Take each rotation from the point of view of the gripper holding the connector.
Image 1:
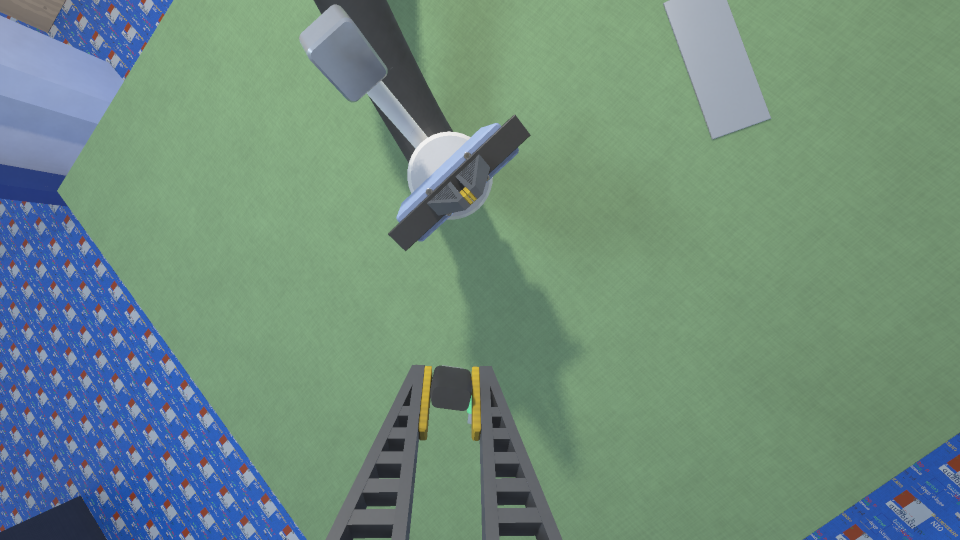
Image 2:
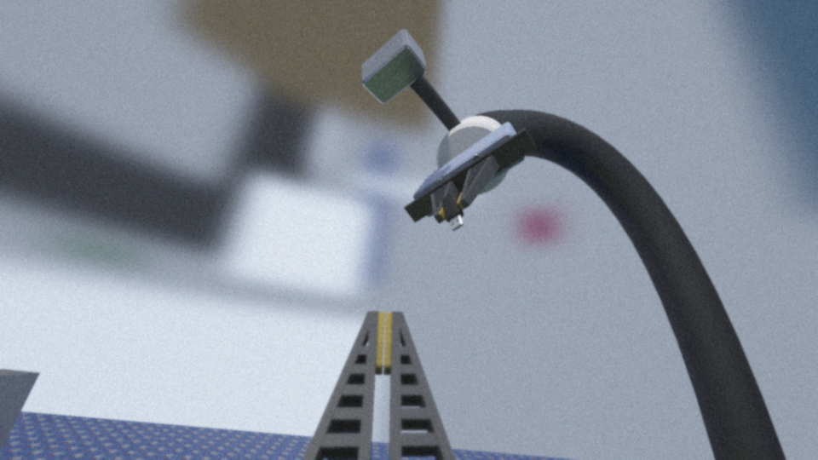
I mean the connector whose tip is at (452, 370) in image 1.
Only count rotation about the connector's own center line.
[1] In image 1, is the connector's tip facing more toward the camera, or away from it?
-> away
